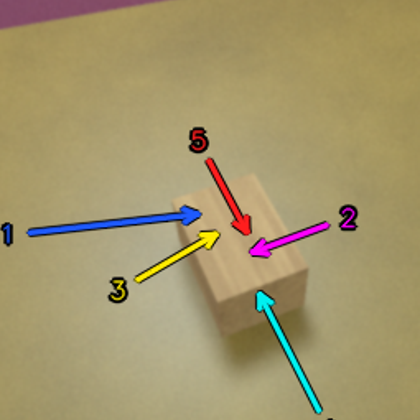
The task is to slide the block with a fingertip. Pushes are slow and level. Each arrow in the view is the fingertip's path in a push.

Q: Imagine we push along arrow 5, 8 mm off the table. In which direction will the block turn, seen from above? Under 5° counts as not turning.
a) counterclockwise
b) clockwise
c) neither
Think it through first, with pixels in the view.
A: The push goes from (209, 160) to (246, 231).
In the view, it goes mostly down.
The center of mass is at (238, 252).
The push's line passes right of the center of mass.
Pushing down, right of the center of mass, turns it clockwise.
Answer: b
